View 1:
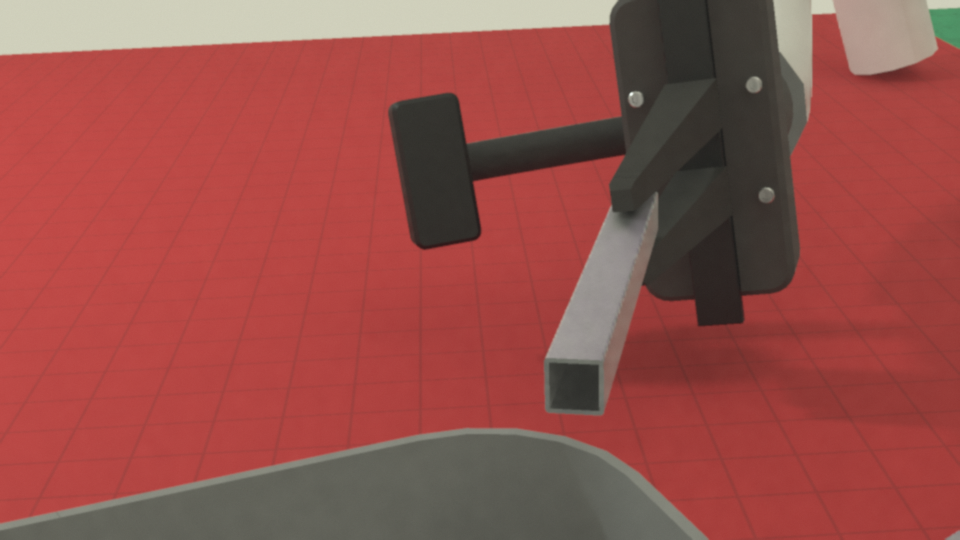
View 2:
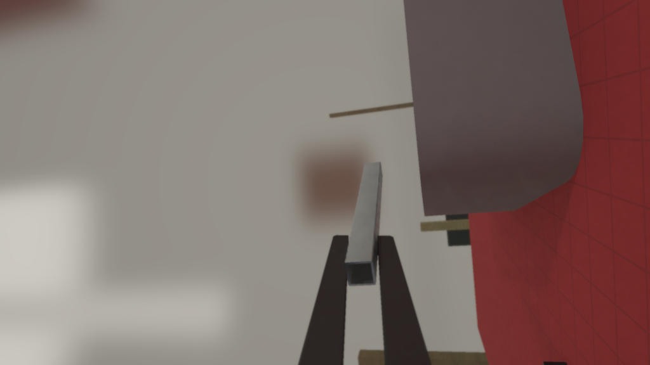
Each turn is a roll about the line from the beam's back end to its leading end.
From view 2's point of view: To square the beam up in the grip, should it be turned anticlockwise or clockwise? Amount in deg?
clockwise, 8°

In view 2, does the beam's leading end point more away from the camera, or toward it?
away

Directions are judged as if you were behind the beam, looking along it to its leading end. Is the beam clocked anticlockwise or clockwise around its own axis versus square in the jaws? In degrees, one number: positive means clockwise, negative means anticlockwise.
-8

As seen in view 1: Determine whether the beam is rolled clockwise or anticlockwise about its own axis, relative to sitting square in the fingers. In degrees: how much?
clockwise, 8°
